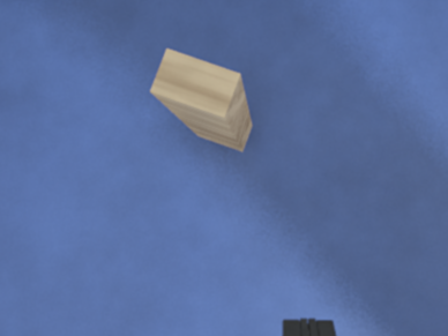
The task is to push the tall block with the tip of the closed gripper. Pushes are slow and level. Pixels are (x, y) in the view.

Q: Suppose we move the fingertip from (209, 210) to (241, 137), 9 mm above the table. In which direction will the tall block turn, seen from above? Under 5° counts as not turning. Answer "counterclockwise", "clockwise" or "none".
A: counterclockwise
